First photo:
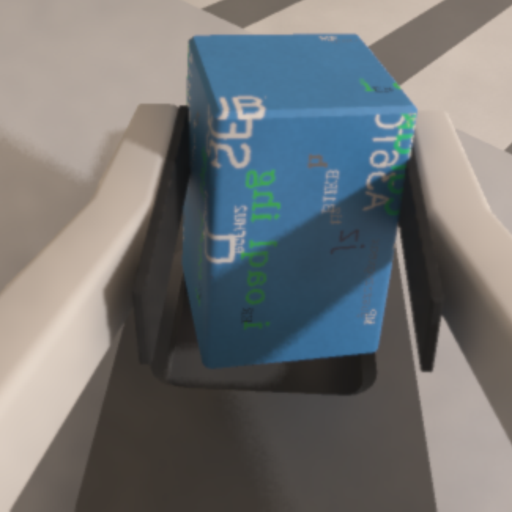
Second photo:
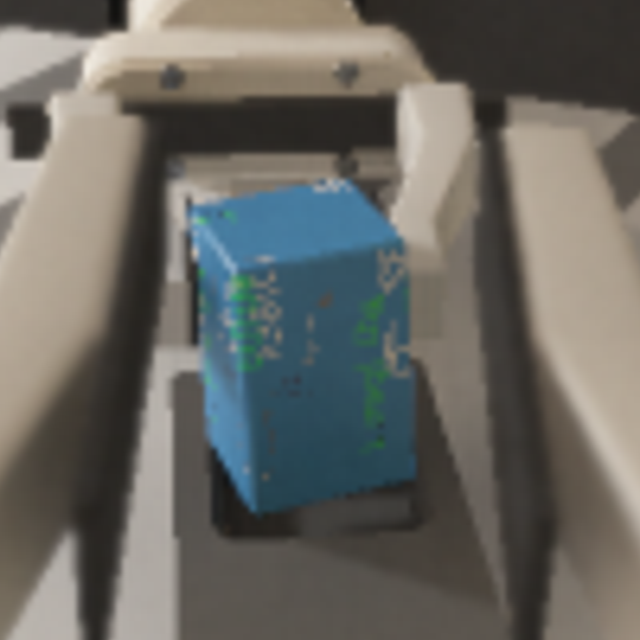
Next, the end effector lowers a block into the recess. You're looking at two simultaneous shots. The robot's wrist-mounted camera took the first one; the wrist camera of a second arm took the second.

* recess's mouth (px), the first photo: (266, 312)
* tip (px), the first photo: (274, 306)
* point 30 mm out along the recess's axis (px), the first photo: (275, 146)
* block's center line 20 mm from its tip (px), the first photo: (284, 194)
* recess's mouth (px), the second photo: (317, 478)
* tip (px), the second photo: (309, 457)
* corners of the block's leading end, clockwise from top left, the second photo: (211, 436), (355, 404), (411, 479), (257, 516)
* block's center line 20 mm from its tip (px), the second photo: (301, 341)
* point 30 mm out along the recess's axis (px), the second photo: (312, 298)
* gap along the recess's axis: 2.8 mm
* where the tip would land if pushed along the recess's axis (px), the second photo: (309, 473)
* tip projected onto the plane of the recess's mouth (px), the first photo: (273, 319)
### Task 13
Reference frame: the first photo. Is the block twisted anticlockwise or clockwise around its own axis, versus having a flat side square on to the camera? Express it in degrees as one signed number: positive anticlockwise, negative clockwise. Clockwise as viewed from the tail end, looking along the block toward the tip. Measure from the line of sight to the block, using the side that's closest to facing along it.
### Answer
16
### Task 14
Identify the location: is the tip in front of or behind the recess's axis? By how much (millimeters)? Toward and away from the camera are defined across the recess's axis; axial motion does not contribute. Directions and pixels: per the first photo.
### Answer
in front, 1.6 mm
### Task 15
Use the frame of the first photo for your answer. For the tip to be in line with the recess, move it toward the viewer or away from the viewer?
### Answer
away
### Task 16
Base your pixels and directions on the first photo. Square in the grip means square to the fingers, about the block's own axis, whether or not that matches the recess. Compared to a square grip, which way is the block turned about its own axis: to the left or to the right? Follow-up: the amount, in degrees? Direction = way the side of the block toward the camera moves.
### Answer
right, 14°
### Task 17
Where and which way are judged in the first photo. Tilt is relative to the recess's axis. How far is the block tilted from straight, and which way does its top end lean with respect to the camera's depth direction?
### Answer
2 degrees, top end away from the camera
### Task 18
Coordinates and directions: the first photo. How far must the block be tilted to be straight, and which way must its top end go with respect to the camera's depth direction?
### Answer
2 degrees, top end toward the camera
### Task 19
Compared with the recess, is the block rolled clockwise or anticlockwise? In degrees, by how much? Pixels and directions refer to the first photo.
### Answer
anticlockwise, 14°
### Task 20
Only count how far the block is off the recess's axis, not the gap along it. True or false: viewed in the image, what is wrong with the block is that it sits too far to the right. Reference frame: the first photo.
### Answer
True
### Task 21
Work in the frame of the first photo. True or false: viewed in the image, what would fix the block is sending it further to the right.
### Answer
False
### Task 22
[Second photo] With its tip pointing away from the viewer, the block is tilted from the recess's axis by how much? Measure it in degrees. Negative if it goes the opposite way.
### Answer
2
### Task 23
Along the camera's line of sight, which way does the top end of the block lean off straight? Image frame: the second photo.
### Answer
Toward the camera
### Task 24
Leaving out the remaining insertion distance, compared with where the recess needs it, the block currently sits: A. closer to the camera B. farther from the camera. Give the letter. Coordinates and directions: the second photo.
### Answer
B
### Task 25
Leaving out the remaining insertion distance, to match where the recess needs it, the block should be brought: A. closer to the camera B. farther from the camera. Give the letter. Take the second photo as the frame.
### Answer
A
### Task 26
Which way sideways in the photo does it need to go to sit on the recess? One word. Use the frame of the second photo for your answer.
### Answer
right
